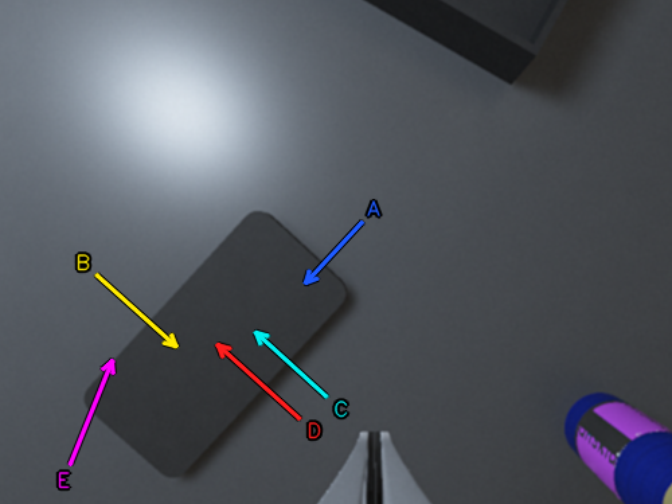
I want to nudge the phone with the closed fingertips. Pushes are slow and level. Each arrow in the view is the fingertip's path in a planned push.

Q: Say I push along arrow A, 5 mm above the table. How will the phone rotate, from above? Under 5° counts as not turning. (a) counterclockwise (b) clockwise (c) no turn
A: c
